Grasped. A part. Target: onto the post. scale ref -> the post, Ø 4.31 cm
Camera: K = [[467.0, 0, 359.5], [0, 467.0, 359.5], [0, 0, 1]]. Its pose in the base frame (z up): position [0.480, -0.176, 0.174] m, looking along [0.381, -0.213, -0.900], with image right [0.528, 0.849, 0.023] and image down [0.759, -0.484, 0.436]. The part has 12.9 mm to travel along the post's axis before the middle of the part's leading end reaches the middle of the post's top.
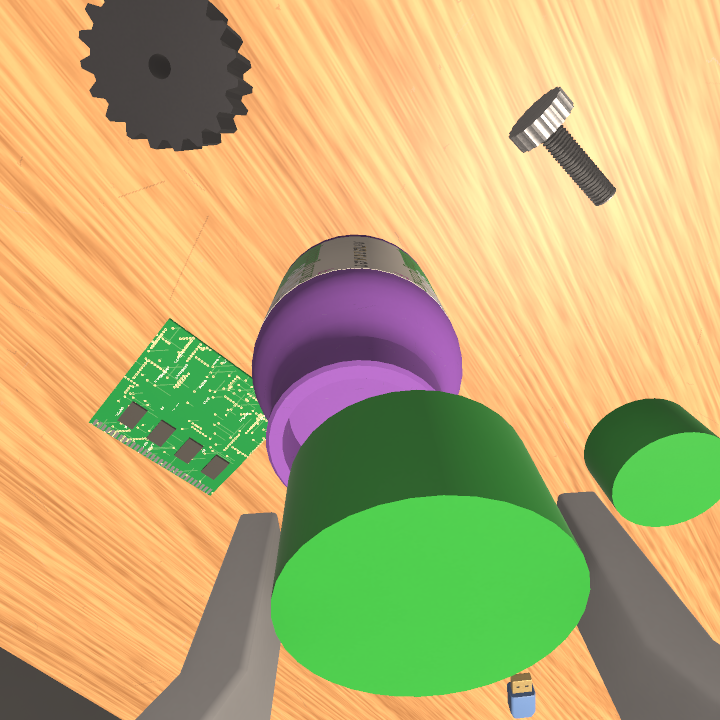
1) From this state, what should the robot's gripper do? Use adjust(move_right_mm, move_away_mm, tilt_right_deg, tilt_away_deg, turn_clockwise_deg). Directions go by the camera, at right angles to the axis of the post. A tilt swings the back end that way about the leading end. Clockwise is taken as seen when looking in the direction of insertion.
adjust(-9.5, -2.8, 0, -3, 0)
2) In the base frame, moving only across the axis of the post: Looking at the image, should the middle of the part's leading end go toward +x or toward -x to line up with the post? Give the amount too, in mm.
-x, 7 mm
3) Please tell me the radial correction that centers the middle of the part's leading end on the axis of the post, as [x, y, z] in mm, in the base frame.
[-6.7, -7.3, 0.0]
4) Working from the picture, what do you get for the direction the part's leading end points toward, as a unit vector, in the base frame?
[-0.05, 0.02, -1.00]
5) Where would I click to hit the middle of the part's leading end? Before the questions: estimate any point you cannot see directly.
[409, 491]
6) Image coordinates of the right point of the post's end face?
[450, 437]
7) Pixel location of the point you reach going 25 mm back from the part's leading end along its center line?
[428, 605]
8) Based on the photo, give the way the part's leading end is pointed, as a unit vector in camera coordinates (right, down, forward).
[-0.03, -0.48, 0.88]
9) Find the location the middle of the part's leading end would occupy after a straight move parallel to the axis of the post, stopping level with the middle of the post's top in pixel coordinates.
[402, 452]
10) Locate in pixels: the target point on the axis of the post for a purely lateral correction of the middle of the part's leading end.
[361, 484]
